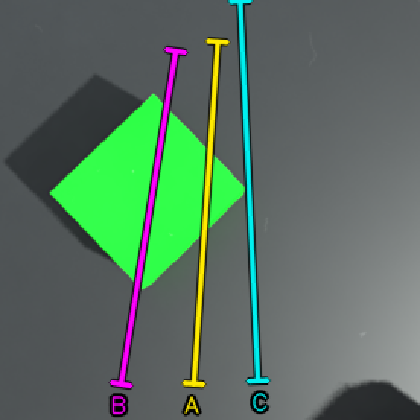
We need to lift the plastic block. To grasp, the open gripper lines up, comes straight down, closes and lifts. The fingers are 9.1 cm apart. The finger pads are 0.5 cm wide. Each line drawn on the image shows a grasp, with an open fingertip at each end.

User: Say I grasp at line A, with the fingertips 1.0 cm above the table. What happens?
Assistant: It slips out as the fingers close.
